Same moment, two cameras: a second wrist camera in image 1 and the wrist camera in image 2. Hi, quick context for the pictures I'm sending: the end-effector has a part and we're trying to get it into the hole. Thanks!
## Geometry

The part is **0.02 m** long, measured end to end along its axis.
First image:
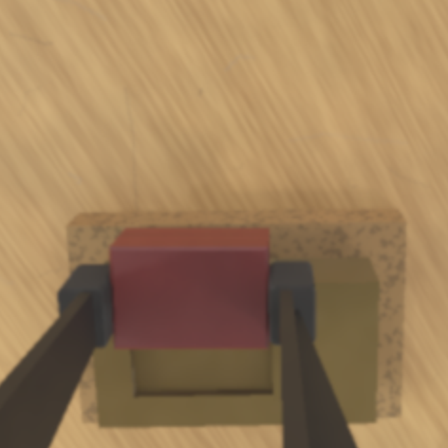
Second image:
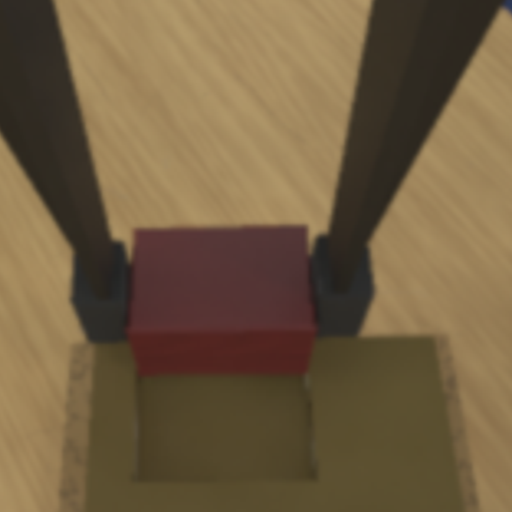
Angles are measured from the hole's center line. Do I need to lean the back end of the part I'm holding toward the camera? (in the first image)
No.

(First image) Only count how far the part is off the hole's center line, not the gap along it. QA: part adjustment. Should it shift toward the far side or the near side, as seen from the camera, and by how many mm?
Far side, 19.6 mm

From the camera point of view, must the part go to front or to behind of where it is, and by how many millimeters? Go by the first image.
To behind, 19.6 mm

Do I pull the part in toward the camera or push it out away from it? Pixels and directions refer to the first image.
Push it out away from the camera, 19.6 mm.

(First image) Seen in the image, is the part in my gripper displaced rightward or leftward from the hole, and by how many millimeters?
Leftward, 5.2 mm
